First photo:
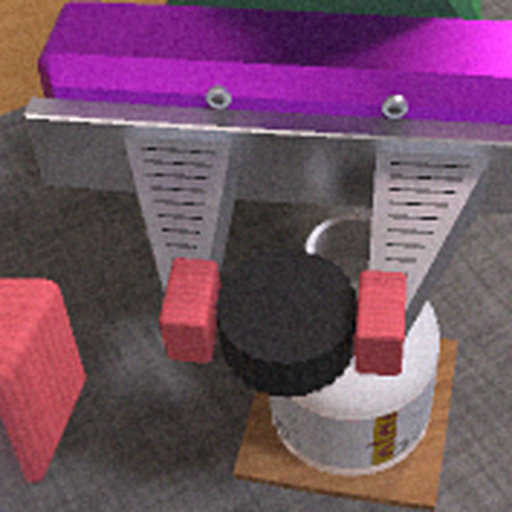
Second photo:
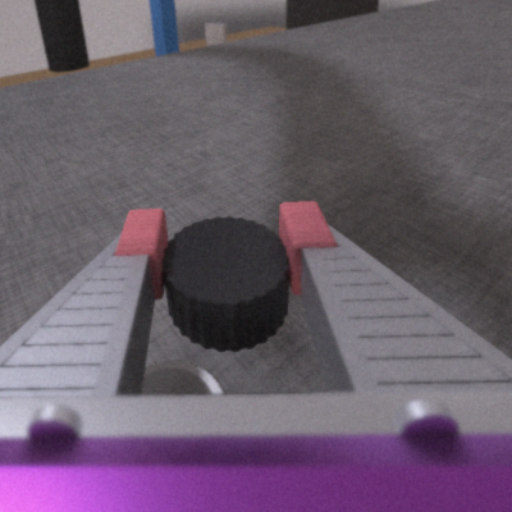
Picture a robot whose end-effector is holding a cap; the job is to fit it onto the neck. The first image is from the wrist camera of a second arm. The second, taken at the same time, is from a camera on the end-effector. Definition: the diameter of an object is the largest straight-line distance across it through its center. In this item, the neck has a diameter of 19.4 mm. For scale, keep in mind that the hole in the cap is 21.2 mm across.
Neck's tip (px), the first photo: [353, 250]
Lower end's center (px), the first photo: [289, 339]
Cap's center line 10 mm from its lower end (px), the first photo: [286, 308]
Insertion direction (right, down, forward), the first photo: [-0.03, 0.76, 0.65]
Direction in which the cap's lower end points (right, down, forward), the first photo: [-0.03, 0.76, 0.65]
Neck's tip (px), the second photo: [167, 416]
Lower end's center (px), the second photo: [227, 297]
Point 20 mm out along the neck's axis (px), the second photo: [152, 322]
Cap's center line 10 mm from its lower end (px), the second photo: [224, 259]
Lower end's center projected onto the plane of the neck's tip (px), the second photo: [227, 299]
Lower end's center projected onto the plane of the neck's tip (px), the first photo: [289, 341]
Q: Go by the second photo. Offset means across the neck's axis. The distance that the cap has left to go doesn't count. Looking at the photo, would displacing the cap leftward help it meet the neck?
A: Yes
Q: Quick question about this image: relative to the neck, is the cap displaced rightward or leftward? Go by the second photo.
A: It's displaced rightward.
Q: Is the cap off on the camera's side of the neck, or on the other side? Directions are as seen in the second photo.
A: the other side
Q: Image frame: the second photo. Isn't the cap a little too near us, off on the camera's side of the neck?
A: No
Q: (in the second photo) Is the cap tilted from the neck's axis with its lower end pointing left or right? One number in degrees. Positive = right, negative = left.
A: 0
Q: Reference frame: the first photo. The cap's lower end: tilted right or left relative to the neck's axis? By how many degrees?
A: 0°
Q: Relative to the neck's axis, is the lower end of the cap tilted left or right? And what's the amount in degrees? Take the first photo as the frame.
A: 0°
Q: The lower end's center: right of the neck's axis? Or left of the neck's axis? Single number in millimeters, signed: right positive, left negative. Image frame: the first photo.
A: -12.6
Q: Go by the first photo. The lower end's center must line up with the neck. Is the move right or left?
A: Right
